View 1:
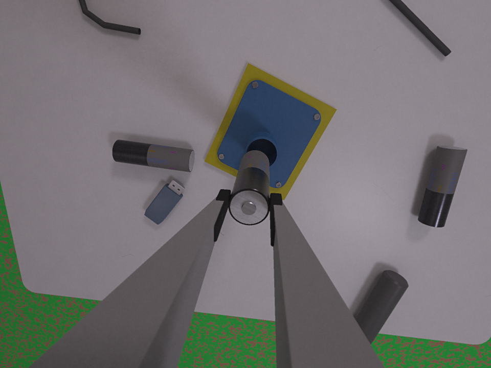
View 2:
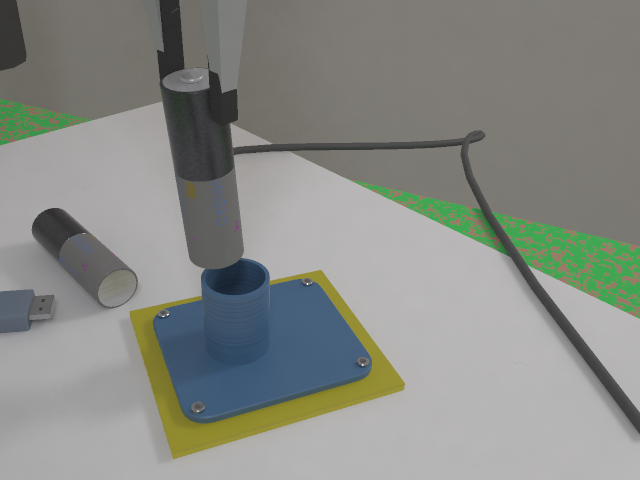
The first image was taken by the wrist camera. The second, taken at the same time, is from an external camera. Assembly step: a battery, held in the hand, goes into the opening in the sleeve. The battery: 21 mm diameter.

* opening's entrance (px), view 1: [261, 154]
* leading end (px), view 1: [255, 163]
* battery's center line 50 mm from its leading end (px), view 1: [251, 191]
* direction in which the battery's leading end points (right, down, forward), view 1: [0.08, -0.39, 0.92]
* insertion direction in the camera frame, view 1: [0.07, -0.30, 0.95]
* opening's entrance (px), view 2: [235, 276]
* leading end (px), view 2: [216, 252]
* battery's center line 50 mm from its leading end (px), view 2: [200, 135]
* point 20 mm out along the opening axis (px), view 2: [233, 233]
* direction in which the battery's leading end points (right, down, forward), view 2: [0.02, 0.81, 0.59]
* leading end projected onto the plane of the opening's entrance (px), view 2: [217, 277]
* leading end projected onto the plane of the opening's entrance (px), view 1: [255, 160]
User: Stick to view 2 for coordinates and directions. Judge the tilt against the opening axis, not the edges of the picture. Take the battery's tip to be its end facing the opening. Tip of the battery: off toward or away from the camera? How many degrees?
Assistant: Away, 3°
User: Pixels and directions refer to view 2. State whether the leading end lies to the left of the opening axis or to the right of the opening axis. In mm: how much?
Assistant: left, 6.8 mm
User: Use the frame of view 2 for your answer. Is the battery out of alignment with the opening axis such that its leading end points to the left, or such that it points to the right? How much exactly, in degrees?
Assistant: right, 4 deg
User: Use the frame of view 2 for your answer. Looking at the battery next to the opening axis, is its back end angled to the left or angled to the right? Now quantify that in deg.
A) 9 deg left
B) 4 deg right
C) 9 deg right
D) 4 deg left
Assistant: D
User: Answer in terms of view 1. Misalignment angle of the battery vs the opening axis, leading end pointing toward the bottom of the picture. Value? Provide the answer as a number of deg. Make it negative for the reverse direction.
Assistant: -5
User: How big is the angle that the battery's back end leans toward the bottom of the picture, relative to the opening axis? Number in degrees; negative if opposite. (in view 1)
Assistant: +5
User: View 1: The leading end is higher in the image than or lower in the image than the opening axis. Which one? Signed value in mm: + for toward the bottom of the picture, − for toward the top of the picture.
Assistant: +5.1
